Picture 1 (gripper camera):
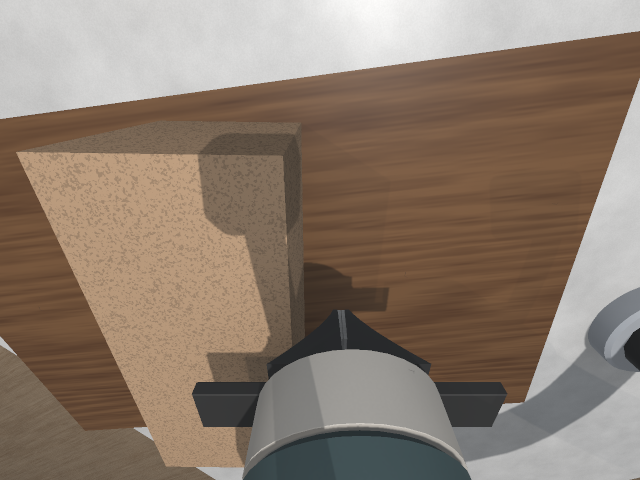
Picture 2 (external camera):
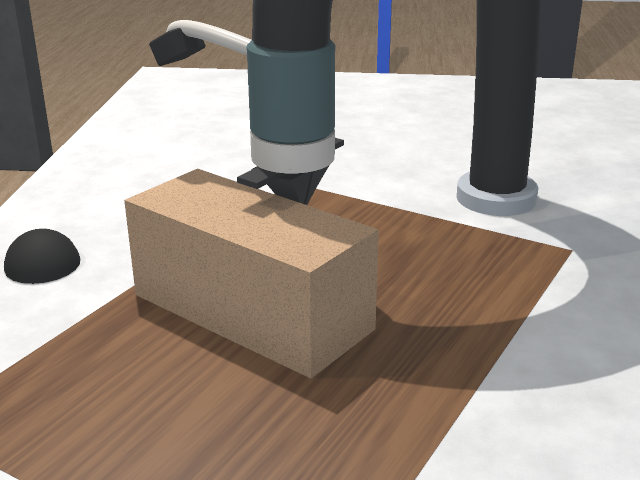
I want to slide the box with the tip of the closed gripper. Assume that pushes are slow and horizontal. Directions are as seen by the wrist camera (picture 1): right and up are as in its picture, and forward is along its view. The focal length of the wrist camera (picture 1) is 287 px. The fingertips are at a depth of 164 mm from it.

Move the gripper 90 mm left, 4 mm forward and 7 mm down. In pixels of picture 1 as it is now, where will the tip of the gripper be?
[186, 330]

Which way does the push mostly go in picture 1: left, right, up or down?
left

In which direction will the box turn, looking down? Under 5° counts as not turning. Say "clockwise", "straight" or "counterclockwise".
straight
